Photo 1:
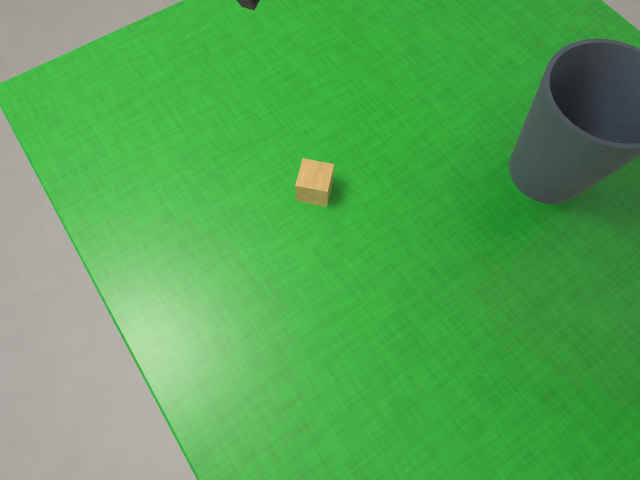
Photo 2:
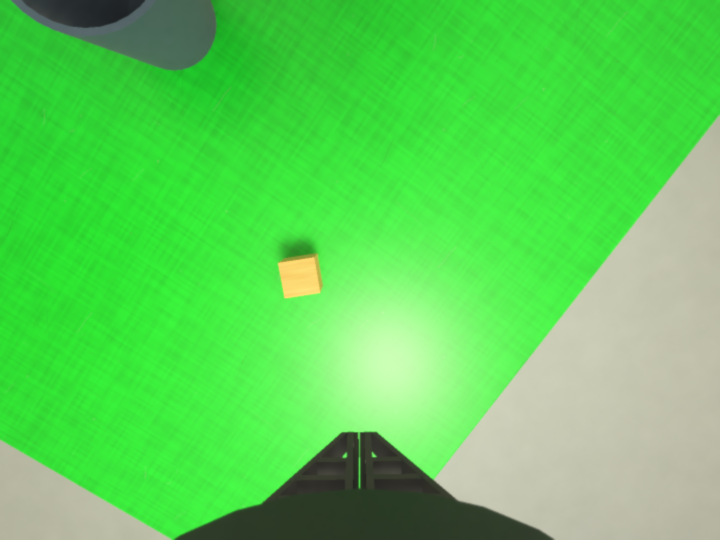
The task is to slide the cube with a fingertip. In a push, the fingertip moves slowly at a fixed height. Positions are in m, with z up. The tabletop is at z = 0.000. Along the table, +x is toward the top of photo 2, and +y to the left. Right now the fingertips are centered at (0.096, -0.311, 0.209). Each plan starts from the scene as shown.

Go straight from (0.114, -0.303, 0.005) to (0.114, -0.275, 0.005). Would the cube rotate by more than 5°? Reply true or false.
true

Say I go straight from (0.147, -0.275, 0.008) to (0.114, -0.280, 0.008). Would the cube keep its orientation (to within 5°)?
No.

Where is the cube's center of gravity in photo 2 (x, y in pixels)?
(301, 274)
